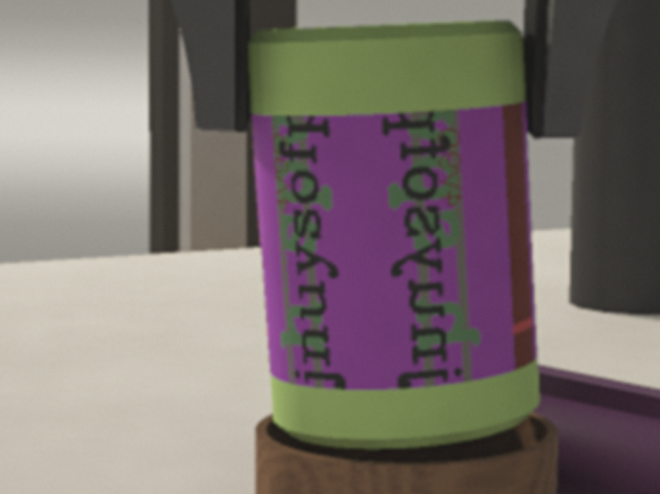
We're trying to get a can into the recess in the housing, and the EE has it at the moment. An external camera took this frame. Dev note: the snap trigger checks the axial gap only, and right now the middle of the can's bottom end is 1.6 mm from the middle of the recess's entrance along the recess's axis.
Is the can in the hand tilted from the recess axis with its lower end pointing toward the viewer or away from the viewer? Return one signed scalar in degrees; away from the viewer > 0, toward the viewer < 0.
0

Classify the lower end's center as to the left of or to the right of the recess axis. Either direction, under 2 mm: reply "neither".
neither

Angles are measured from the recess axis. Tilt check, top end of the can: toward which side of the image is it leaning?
Left

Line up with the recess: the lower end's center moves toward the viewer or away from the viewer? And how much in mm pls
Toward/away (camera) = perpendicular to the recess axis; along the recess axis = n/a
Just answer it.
Toward, 0.2 mm
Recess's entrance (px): [407, 427]
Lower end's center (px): [408, 418]
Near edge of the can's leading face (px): [407, 447]
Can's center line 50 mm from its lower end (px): [390, 120]
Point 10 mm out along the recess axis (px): [408, 369]
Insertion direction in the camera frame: [-0.03, 0.99, 0.15]
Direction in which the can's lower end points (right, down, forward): [0.04, 0.99, 0.16]
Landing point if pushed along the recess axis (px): [407, 427]
